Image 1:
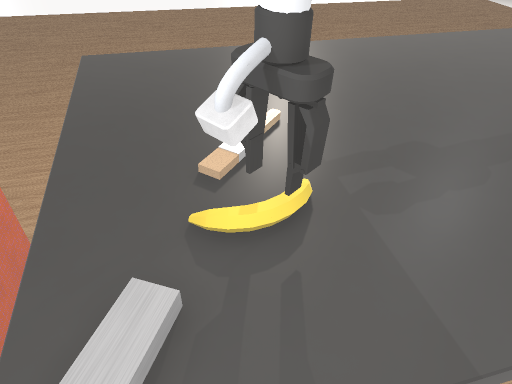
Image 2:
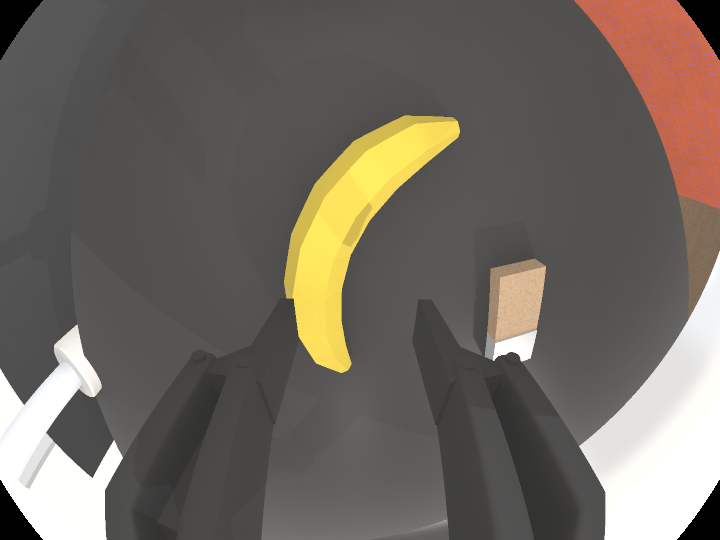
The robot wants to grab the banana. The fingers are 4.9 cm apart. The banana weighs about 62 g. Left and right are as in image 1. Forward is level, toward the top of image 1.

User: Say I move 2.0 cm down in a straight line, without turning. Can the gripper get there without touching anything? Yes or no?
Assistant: No
